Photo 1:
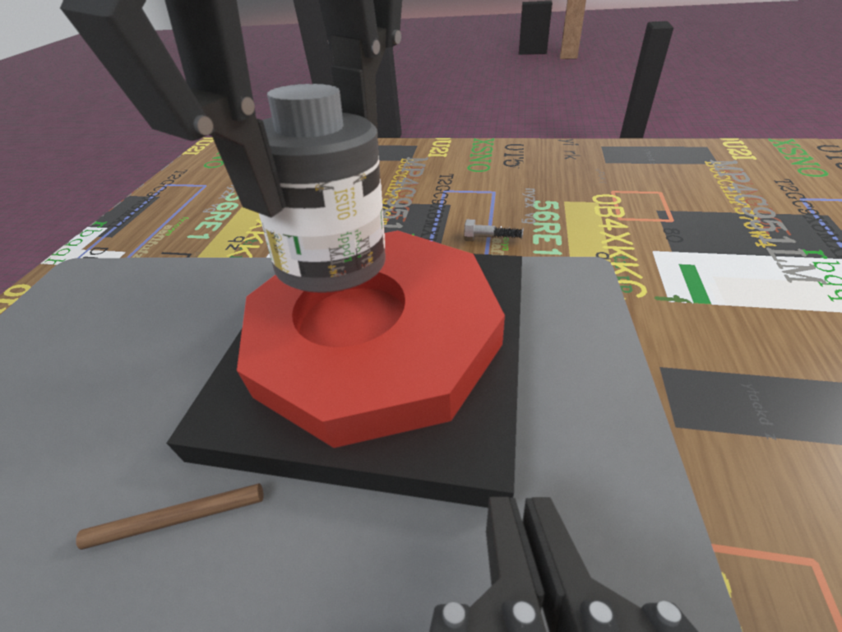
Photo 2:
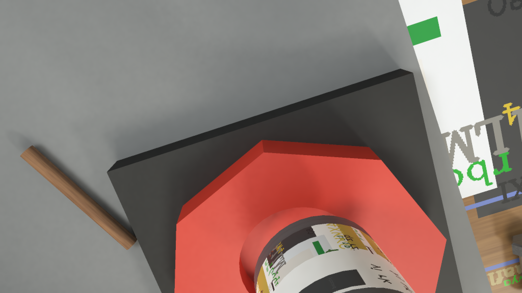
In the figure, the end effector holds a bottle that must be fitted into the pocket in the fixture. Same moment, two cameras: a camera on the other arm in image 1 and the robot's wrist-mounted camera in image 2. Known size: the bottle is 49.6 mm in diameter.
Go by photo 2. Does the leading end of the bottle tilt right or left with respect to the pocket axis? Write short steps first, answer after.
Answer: Leading end at [316, 271]
10 mm back along its center line: [323, 286]
If it were straight, that would be at [320, 286]
The difference has a component of 3.0 px right
At about 2.73 px/mm, that's 3.0 / 2.73 = 1.1 mm
Its rear end leans asin(1.1 / 10) = 6° that way, so its leading end points left
=> Left
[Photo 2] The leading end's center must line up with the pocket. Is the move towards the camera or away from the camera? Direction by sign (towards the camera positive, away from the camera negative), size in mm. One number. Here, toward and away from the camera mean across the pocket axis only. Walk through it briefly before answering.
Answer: Photo 2: leading end at [316, 271], pocket at [300, 263]
Photo 1: leading end at [331, 263], pocket at [349, 304]
Let g be the gap along the axis, d the offset away from photo 2's camera, and s the offset to the right in photo 2
s ≈ 5.7 mm
In photo 2 it looks 3.9 mm out along the axis: 0.53 g + 0.85 d - 0.02 s = 3.9
In photo 1 it looks 20.0 mm out along the axis: 0.76 g - 0.34 d + 0.56 s = 20.0
Solving: g = 18.9 mm, d = -7.1 mm
=> -7.1
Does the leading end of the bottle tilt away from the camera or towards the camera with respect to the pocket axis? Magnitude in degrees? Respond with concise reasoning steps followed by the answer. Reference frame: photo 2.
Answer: If it were straight, the bottle would be seen about 33° from end-on
It's seen about 36° from end-on
Its rear end leans 36 - 33 = 3° away from the camera, so its leading end points towards the camera
=> Towards, 3 deg
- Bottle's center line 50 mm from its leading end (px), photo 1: [313, 151]
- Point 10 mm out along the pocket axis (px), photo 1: [344, 288]
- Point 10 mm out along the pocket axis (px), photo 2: [303, 276]
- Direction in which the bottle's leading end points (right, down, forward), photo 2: [-0.14, -0.29, 0.95]
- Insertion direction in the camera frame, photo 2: [-0.03, -0.28, 0.96]
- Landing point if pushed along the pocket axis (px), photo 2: [309, 246]
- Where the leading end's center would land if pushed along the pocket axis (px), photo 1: [339, 295]
